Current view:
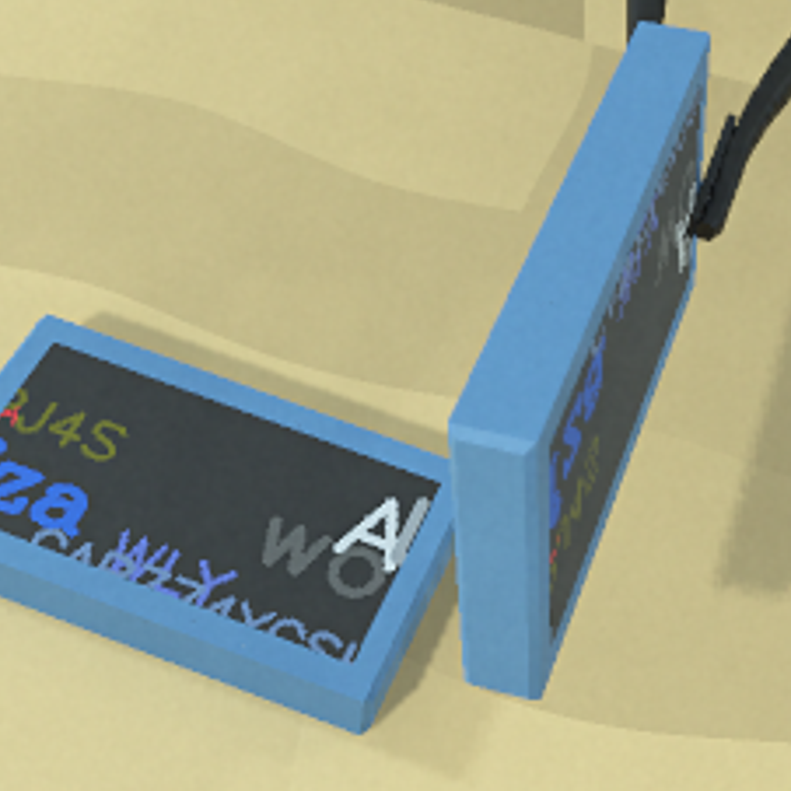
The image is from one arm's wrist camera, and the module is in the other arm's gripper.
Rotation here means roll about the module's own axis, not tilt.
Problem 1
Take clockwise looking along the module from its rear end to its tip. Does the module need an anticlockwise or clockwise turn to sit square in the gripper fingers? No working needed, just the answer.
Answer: anticlockwise

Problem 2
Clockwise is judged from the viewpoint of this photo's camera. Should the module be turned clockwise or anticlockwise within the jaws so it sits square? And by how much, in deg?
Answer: clockwise, 9 degrees

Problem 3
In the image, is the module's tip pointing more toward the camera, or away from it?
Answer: toward
